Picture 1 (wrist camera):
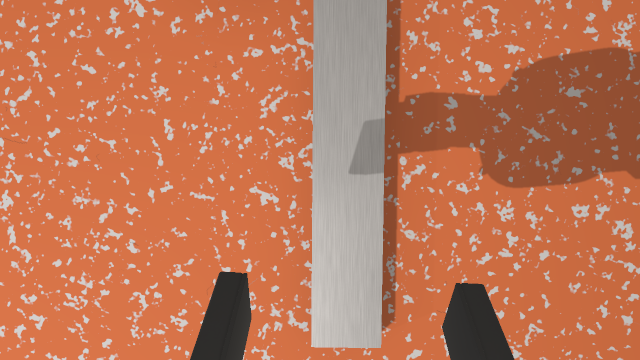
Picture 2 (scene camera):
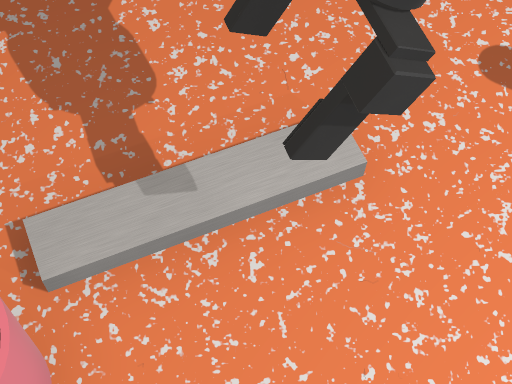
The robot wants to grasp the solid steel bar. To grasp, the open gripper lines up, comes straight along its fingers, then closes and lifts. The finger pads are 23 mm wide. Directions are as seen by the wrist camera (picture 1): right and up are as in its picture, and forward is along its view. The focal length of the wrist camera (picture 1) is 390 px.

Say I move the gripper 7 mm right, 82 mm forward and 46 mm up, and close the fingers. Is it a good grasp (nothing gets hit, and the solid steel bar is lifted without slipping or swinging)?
Yes
